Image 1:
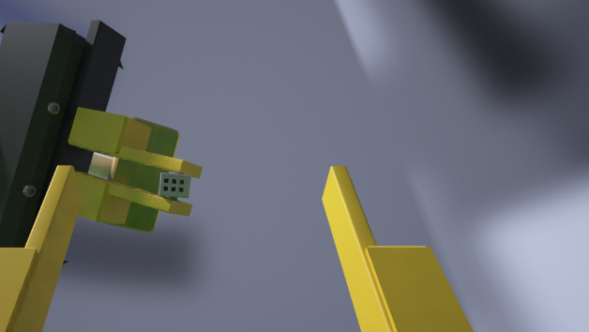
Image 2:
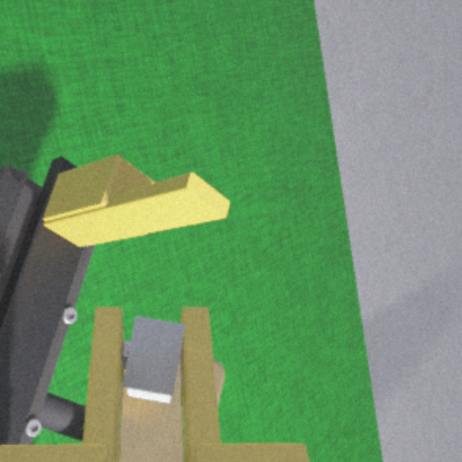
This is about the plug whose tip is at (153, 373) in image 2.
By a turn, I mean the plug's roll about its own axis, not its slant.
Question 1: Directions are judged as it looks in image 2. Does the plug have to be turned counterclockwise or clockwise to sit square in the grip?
Counterclockwise
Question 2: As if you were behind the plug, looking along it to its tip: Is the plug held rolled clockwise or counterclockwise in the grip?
Clockwise
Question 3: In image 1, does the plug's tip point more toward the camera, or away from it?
Toward
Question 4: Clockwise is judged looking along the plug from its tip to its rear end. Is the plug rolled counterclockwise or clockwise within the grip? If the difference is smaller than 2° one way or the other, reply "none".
Counterclockwise
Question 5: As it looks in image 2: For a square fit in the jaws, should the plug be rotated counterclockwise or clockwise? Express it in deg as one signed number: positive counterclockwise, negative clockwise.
10
